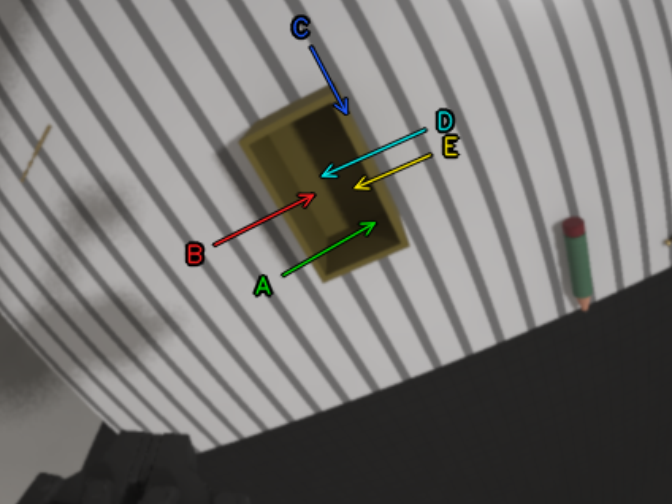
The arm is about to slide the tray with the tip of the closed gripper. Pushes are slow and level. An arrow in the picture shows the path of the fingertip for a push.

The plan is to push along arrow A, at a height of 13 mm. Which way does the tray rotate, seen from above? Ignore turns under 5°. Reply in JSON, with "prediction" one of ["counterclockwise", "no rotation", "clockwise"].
{"prediction": "counterclockwise"}
